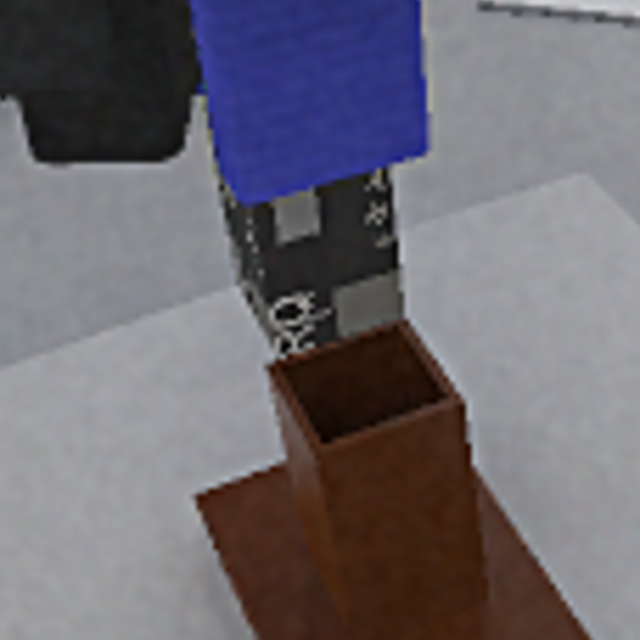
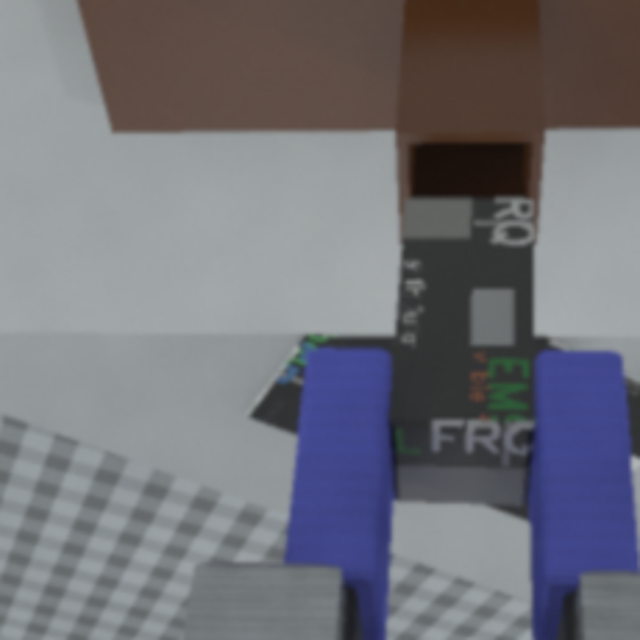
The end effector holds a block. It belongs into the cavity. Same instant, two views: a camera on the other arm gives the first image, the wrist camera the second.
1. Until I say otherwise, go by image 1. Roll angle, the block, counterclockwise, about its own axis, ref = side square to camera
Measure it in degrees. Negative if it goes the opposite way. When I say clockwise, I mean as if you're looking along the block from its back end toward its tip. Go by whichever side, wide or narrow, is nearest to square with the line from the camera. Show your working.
Across its tip, its midline runs from (264, 323) to (375, 287)
Square to the camera, that would run from (261, 314) to (378, 296)
So it's rolled about 14° counterclockwise
Answer: +14
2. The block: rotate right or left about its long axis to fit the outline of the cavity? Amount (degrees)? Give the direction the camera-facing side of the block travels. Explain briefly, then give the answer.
Across its tip, its midline runs from (264, 323) to (375, 287)
Matched to the cavity, that would run from (264, 323) to (375, 287)
So it's rolled about 0°
Answer: 0°
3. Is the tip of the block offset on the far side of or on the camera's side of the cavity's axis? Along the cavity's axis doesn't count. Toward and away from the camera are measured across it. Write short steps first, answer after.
Image 1: tip at (320, 305), cavity at (361, 382)
Image 2: tip at (468, 240), cavity at (469, 191)
Let g be the gap along the axis, d the offset away from image 1's camera, and s the offset to the right in image 1
s ≈ -3.1 mm
In image 1 it looks 9.4 mm out along the axis: 0.77 g + 0.64 d + 0.01 s = 9.4
In image 2 it looks 0.0 mm across the axis (right is positive): 0.97 d - 0.24 s = 0.0
Solving: g = 12.9 mm, d = -0.8 mm
Answer: camera's side
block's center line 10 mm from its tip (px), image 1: (309, 233)
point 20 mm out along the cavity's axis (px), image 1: (338, 246)
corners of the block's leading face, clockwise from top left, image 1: (247, 291), (354, 257), (396, 320), (283, 357)
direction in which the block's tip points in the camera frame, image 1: [0.01, 0.72, 0.69]
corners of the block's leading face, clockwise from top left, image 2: (412, 199), (526, 200), (520, 279), (414, 278)
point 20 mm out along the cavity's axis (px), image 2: (467, 300)
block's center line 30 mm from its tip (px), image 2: (461, 436)
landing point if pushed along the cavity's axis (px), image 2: (469, 171)
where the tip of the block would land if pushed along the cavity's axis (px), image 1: (336, 391)
